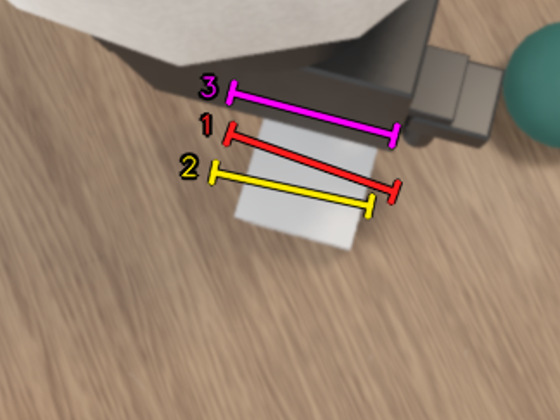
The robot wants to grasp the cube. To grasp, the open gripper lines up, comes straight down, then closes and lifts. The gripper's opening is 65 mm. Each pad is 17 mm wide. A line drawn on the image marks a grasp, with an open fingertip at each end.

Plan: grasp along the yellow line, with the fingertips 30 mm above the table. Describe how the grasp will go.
It's held firmly, and lifts cleanly.
